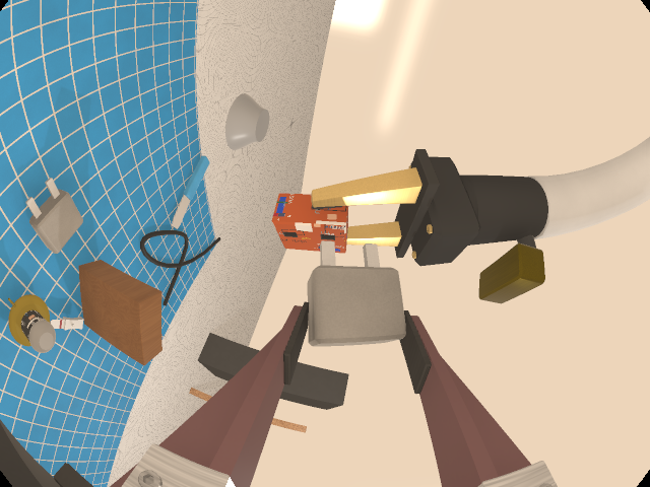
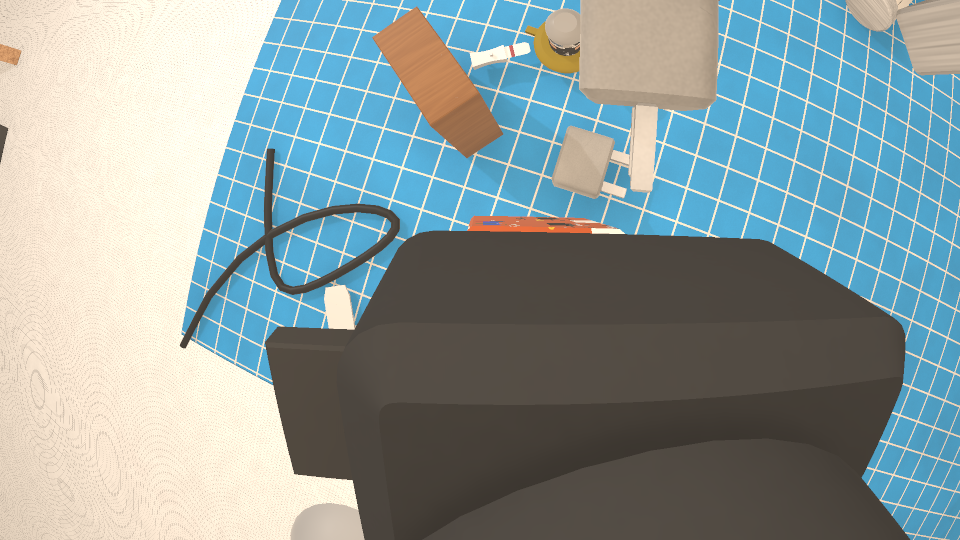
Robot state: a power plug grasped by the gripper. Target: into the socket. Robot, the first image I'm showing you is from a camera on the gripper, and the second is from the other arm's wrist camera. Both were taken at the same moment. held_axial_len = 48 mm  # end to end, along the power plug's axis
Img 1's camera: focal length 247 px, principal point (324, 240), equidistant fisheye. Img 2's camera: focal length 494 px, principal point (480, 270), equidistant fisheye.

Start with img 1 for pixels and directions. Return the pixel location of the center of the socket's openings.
(308, 235)
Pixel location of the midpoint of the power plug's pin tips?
(348, 243)
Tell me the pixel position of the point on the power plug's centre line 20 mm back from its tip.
(352, 282)
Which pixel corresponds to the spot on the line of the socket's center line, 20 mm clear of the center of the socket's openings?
(303, 268)
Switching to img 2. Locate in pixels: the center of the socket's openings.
(553, 221)
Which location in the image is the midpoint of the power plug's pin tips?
(638, 182)
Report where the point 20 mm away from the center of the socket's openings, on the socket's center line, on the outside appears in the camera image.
(555, 142)
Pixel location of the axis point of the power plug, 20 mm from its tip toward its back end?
(644, 87)
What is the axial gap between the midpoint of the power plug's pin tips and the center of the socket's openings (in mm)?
10.2
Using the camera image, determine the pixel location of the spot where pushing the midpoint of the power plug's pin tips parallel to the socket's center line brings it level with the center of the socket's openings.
(636, 230)
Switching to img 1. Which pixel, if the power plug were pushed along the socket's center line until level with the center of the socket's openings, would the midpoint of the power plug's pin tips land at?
(350, 225)
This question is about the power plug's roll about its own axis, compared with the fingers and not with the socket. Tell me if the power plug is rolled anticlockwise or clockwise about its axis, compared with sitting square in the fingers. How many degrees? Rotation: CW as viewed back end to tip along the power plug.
13 deg clockwise
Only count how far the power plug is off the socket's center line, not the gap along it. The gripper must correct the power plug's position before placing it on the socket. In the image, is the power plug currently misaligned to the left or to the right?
To the right
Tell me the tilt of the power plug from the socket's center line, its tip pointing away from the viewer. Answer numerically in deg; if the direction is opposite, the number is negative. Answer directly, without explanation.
1
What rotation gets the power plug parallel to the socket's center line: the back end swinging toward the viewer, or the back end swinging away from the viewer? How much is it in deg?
1 deg away
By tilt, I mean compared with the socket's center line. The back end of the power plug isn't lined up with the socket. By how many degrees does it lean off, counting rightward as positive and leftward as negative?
+9°
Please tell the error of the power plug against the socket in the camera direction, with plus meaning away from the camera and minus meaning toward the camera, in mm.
-17.2 mm
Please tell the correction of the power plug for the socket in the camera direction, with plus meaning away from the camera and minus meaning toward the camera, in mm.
+17.2 mm
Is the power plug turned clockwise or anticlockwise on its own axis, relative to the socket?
Clockwise
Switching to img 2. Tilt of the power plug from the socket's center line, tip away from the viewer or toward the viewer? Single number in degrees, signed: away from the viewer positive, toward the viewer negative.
9
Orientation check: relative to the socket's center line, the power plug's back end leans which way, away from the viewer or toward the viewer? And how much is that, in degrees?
9 deg toward
